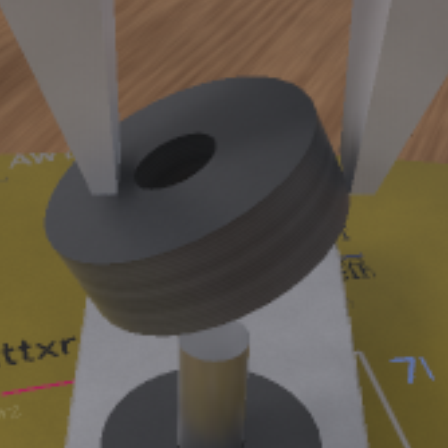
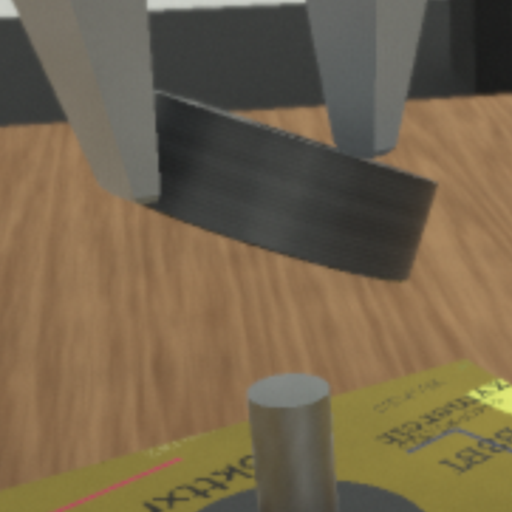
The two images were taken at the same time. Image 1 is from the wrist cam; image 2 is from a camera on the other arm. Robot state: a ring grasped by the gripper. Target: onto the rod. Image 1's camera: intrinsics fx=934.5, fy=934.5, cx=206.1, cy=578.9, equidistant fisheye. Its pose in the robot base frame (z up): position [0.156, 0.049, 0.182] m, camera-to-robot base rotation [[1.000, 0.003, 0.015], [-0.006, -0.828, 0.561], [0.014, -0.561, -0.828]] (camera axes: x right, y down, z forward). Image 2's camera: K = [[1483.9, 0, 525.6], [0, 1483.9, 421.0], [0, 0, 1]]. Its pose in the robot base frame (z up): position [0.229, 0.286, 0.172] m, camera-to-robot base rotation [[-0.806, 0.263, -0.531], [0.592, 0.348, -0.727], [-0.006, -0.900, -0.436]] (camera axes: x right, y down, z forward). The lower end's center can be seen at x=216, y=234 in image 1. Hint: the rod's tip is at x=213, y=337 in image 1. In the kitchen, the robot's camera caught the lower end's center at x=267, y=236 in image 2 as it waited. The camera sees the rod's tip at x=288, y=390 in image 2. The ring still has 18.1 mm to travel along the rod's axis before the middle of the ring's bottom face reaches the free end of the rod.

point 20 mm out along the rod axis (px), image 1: x=217, y=211
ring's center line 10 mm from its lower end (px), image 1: x=180, y=171
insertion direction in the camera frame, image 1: [-0.01, 0.56, 0.83]
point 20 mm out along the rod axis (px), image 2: x=274, y=225
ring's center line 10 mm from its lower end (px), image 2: x=293, y=149
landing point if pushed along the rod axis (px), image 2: x=280, y=384
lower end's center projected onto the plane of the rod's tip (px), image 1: x=213, y=348

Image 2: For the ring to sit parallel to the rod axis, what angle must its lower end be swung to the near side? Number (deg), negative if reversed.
-13

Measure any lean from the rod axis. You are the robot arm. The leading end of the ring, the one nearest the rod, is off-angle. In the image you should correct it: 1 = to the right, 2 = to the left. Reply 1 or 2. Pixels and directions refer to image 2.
1

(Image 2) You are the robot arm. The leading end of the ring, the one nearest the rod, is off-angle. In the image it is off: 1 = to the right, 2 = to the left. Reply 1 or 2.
2

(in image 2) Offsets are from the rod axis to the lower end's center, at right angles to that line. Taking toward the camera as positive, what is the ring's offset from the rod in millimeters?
-2.0 mm

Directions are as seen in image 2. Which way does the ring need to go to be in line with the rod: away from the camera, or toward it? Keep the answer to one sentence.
It needs to go toward the camera.

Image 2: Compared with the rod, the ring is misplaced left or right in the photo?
Left

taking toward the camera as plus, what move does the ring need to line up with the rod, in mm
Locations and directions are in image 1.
-2.1 mm

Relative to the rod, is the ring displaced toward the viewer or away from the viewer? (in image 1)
Toward the viewer
